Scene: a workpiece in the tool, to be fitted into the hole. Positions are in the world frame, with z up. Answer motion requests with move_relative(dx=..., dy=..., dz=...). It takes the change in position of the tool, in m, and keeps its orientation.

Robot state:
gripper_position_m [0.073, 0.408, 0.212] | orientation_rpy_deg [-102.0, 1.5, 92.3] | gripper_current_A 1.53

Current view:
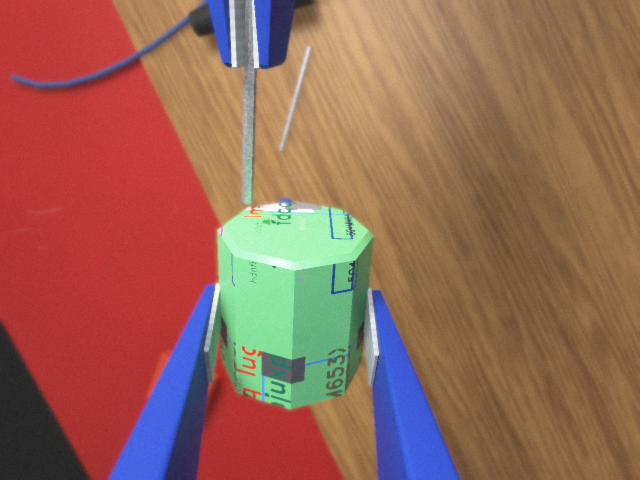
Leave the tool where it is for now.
move_relative(dx=0.000, dy=0.000, dz=0.000)
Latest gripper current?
1.53 A
